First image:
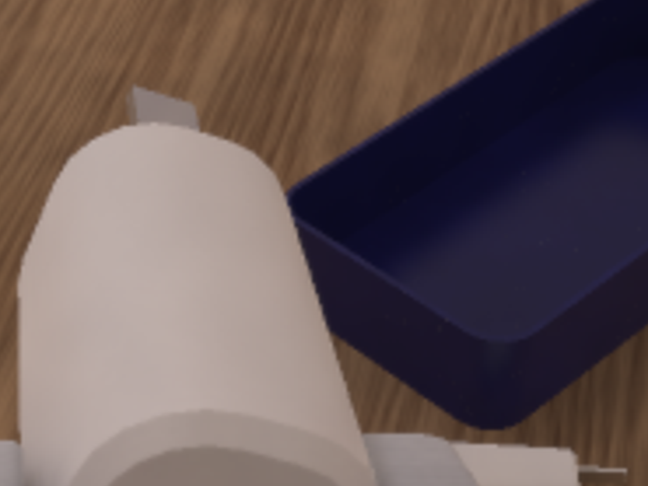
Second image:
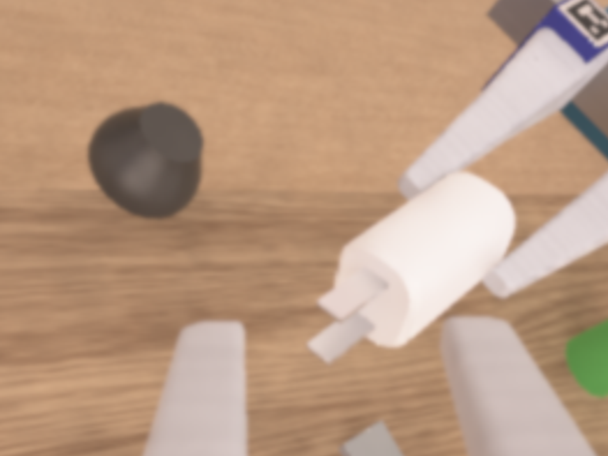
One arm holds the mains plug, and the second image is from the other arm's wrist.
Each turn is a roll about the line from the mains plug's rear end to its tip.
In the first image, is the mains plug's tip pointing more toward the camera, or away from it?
Away

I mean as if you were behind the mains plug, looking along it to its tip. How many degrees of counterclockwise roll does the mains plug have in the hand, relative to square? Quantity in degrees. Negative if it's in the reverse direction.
-20
